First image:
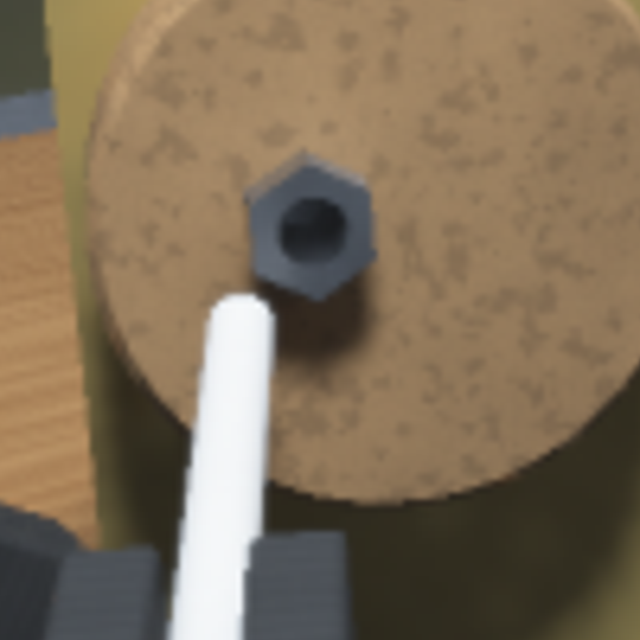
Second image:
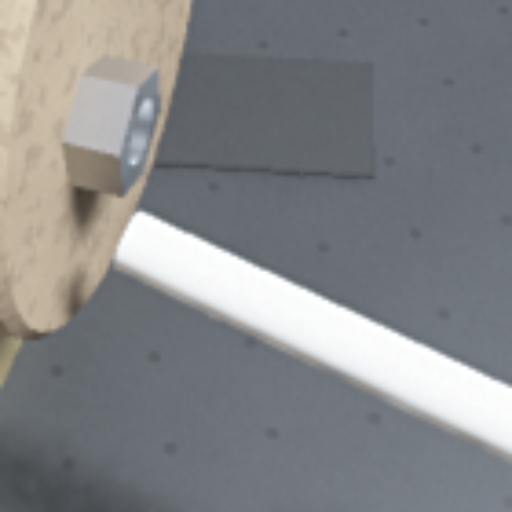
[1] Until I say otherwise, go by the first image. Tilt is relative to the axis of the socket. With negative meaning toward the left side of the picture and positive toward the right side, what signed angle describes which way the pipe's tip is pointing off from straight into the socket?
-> +8.8°
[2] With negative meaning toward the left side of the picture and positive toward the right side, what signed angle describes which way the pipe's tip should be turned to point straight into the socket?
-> -8.8°
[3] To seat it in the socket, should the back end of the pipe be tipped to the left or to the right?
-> right
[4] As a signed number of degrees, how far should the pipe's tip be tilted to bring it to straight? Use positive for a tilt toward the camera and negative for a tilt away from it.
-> -6.6°
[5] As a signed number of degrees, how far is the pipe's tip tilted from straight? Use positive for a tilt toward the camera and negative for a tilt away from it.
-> +6.6°
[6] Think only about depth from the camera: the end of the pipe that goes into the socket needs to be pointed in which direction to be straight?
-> Away from the camera
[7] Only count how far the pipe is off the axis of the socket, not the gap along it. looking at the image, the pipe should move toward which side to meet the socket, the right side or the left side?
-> the right side
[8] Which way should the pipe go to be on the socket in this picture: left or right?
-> right
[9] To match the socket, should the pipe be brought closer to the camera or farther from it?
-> Closer
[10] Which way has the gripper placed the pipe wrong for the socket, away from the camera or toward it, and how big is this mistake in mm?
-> Away from the camera, 7.2 mm.
